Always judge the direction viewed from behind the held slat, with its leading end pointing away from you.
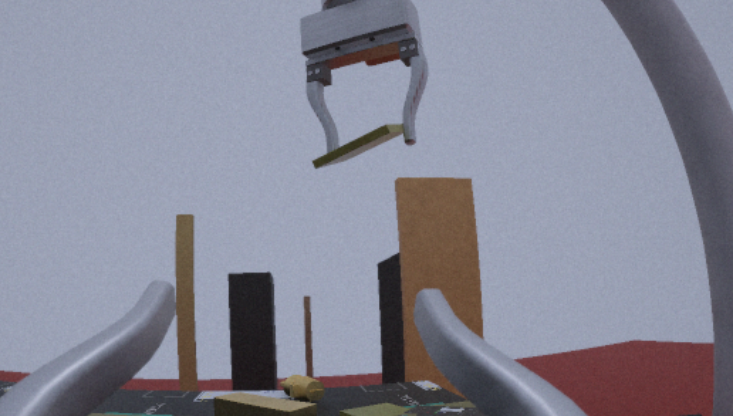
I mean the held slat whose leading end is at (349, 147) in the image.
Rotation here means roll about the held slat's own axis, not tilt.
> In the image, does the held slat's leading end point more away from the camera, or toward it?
Toward
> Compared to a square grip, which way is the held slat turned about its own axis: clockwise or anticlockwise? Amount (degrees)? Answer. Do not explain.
15° clockwise
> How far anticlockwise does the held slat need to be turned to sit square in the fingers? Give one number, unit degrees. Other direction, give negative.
15
